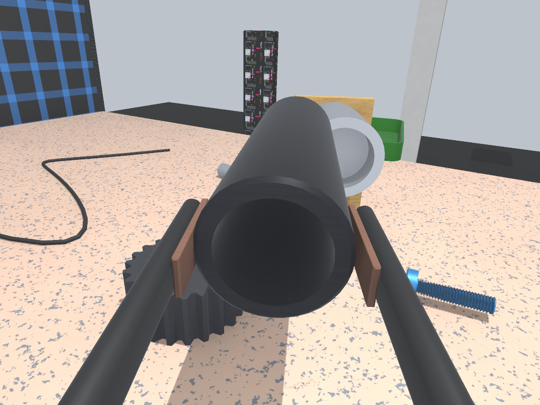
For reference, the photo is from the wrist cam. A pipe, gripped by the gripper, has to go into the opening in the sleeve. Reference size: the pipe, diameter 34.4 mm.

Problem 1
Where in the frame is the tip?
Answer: (295, 133)
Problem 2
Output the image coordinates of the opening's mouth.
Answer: (342, 159)
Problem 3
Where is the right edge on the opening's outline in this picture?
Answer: (374, 159)
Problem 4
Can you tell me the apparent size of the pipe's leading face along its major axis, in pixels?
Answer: 71
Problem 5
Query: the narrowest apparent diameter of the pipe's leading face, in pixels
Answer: 70
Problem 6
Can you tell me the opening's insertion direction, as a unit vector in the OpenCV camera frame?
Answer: [0.04, -0.40, 0.92]
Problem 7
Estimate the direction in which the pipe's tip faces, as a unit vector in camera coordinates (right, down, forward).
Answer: [0.10, -0.40, 0.91]
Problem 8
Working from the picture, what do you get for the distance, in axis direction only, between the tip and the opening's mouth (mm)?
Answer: 28
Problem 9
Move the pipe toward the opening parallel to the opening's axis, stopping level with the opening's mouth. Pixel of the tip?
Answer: (293, 121)
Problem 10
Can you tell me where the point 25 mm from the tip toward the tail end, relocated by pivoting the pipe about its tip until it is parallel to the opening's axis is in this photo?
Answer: (296, 146)
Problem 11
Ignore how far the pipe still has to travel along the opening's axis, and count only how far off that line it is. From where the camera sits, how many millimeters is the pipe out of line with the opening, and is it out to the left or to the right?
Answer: 28 mm, to the left
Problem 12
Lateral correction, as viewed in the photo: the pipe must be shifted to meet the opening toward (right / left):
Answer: Right
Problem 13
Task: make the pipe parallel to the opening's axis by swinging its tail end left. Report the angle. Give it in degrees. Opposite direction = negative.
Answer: -4
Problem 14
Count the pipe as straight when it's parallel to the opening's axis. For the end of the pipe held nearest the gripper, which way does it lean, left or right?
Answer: left
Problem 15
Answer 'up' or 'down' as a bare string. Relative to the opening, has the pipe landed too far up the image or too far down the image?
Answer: up
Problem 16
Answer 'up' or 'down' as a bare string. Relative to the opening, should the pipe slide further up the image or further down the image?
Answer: down
